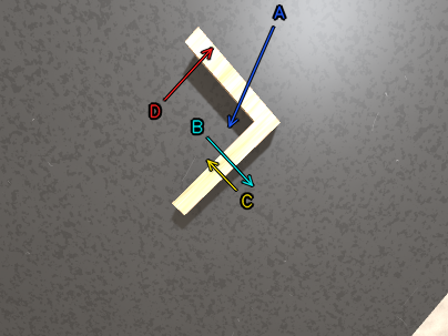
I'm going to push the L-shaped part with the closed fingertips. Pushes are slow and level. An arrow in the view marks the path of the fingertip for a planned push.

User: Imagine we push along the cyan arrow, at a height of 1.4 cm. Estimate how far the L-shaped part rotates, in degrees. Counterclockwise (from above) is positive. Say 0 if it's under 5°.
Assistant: 20
